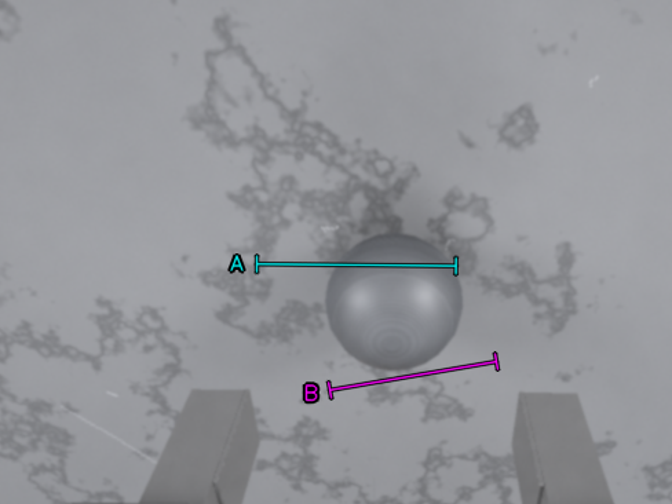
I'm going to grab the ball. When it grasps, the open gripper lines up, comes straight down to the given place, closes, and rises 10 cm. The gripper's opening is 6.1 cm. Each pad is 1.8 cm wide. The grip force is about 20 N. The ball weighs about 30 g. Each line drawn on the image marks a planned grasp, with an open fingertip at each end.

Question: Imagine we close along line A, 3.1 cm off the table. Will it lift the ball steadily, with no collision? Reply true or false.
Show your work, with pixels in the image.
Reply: Open fingertips: (256, 264) and (455, 265)
Way in: clear.
The fingers overlap it by 1.2 cm from their tips.
They meet a corner or a slope.
That's too steep for friction to hold.
Answer: false
